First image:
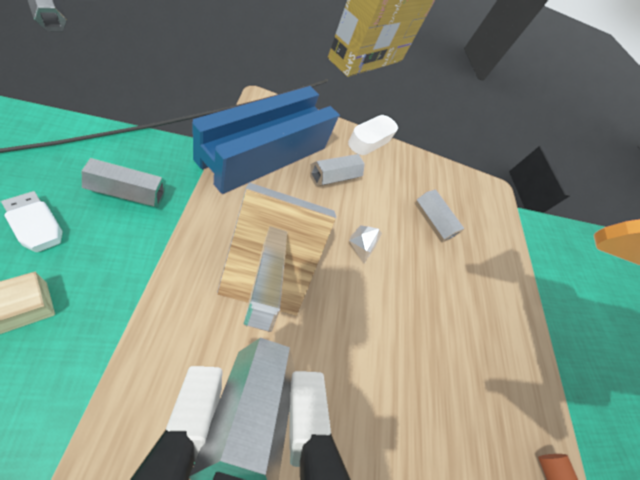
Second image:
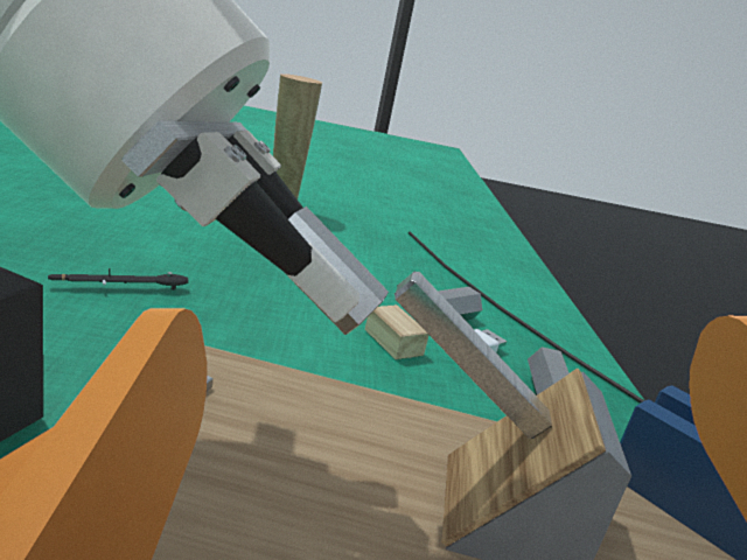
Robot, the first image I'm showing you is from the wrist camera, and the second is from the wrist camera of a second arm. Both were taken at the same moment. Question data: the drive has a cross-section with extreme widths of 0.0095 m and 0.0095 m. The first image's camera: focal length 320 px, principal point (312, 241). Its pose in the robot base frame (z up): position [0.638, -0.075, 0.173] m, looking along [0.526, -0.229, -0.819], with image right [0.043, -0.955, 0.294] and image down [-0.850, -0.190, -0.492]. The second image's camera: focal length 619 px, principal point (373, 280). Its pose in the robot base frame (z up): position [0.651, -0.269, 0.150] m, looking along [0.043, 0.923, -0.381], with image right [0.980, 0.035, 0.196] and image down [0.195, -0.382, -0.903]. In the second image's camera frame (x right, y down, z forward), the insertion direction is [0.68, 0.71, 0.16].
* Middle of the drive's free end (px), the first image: (260, 319)
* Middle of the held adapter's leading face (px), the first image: (267, 360)
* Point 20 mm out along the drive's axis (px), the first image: (251, 369)
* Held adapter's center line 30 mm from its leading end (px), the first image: (242, 453)
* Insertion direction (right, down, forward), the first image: [-0.04, -0.39, 0.92]
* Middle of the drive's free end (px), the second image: (404, 282)
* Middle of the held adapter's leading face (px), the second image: (367, 313)
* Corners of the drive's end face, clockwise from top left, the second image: (396, 285), (414, 270), (412, 279), (393, 294)
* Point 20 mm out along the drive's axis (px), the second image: (361, 237)
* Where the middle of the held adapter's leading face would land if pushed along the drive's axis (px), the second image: (369, 316)
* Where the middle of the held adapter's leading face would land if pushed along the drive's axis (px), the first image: (267, 358)
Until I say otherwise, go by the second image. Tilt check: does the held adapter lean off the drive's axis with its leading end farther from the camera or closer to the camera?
Closer
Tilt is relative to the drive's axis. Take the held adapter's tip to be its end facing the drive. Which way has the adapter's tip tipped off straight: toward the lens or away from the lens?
Toward the lens, by 6°.
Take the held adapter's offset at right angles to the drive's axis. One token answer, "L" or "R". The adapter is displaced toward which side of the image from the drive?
L
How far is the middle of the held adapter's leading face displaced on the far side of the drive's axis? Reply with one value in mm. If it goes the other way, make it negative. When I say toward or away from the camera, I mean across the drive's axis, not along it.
-0.7
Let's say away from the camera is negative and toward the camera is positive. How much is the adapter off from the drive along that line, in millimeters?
+0.7 mm
